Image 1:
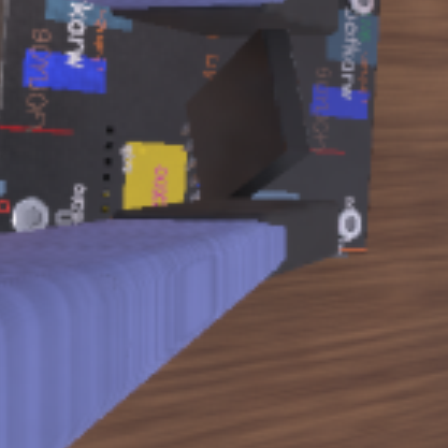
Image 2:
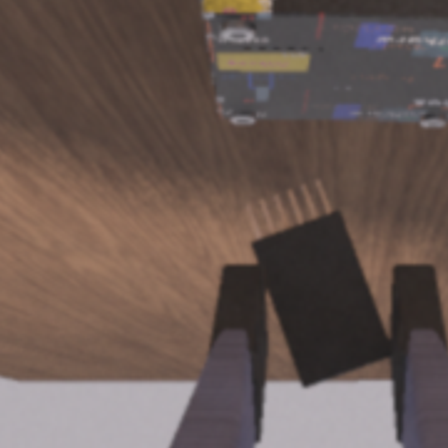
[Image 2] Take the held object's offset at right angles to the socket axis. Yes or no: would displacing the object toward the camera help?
Yes
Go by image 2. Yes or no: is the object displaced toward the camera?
No
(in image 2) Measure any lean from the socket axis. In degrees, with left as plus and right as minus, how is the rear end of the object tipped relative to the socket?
-19.8°
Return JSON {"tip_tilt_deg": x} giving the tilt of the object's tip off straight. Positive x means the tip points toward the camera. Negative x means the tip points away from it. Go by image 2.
{"tip_tilt_deg": -6.4}
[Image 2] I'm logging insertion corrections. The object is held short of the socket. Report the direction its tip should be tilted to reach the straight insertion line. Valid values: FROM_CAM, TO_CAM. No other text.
TO_CAM
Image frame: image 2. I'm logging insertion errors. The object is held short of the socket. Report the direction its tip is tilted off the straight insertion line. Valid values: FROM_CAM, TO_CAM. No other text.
FROM_CAM
